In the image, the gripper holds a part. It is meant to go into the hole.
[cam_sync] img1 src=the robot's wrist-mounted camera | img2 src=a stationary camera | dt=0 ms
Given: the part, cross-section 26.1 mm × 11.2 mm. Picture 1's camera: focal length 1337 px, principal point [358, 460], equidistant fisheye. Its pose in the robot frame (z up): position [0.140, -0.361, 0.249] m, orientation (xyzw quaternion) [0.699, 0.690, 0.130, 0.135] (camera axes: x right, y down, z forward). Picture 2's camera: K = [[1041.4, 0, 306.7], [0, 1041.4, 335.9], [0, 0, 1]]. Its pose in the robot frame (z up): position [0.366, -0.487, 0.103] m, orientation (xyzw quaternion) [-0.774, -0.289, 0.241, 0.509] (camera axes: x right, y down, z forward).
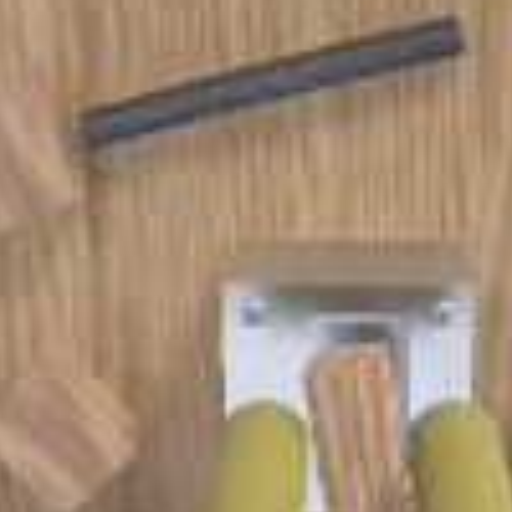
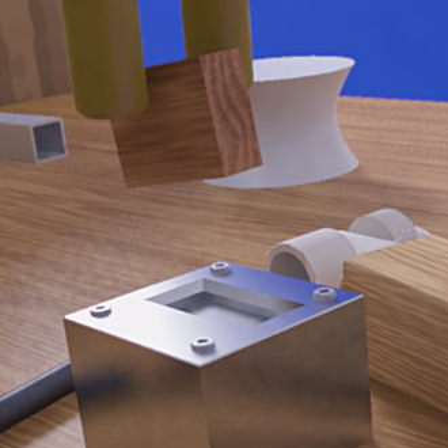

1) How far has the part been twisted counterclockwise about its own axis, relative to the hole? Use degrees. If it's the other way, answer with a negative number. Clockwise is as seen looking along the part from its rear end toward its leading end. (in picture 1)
9
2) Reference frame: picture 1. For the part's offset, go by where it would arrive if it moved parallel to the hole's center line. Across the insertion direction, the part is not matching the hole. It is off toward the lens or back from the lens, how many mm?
Toward the lens, 4 mm.
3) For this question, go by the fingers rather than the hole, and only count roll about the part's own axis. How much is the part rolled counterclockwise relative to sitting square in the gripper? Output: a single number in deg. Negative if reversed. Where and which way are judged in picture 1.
9
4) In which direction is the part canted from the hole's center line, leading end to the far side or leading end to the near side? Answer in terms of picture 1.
far side
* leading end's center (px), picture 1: [361, 431]
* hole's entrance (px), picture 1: [361, 403]
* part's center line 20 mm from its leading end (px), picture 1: [359, 461]
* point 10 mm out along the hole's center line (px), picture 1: [361, 424]
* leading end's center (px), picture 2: [193, 177]
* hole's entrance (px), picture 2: [222, 302]
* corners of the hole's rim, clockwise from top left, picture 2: [156, 298], [201, 281], [291, 305], [244, 325]
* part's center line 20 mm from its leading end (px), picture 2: [170, 72]
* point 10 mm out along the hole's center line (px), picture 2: [216, 253]
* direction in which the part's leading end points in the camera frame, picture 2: [0.19, 0.94, 0.27]
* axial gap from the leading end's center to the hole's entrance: 25 mm
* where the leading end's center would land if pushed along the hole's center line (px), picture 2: [208, 298]
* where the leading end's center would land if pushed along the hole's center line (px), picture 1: [361, 380]
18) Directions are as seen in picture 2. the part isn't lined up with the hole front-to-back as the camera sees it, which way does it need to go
forward, toward the camera
